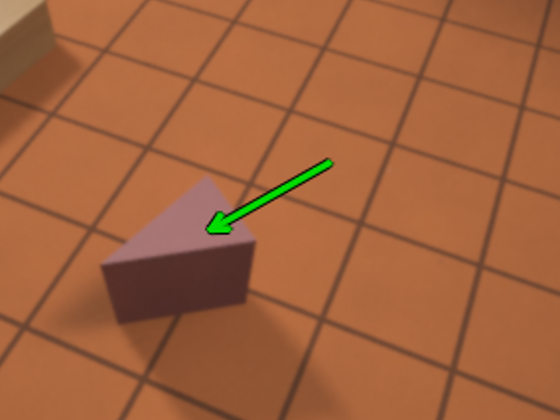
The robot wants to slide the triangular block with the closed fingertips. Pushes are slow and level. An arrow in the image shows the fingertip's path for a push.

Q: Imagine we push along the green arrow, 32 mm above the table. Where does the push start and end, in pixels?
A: From (329, 163) to (210, 229)

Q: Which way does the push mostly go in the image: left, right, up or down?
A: left

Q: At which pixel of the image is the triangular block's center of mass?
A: (190, 260)

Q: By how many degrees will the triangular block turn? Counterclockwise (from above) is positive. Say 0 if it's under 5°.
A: 0
